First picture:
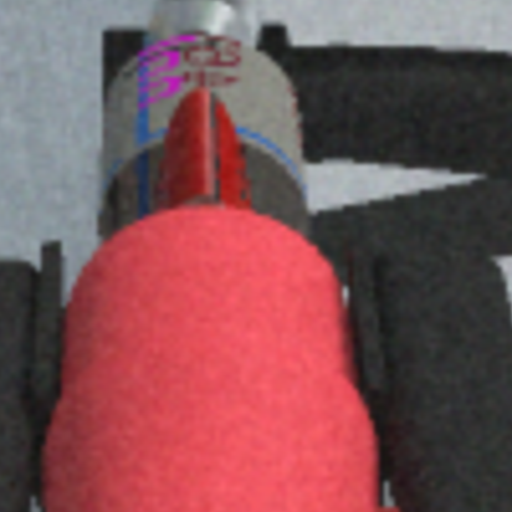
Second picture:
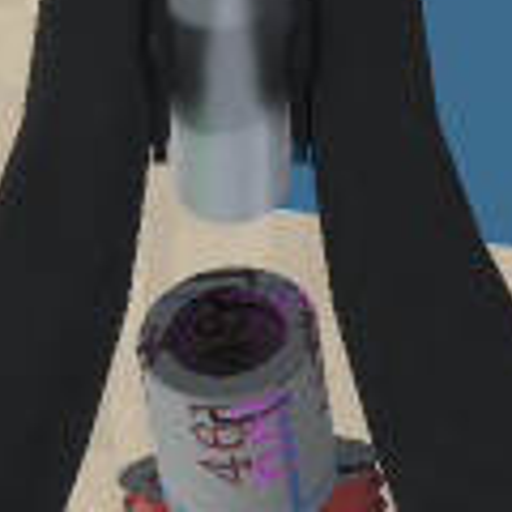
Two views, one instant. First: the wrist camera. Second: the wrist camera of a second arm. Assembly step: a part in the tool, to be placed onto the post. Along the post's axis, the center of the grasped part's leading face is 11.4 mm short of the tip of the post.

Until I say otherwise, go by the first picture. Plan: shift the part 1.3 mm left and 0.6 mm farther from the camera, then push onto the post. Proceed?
Not yet. Tilt the part's rear end 8 degrees left and 5 degrees closer to the camera, pivoting on its leading end. Then make that move, and slide it straight on.
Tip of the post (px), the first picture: x=196, y=58
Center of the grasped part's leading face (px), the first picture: x=200, y=119
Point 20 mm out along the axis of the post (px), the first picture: x=164, y=177
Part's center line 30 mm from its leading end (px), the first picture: x=208, y=401
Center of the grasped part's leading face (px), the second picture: x=226, y=330
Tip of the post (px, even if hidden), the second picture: x=230, y=197
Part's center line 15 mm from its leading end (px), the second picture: x=252, y=489
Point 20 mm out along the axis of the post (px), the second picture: x=230, y=396
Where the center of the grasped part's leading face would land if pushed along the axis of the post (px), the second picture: x=226, y=213
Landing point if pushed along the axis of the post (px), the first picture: x=216, y=55
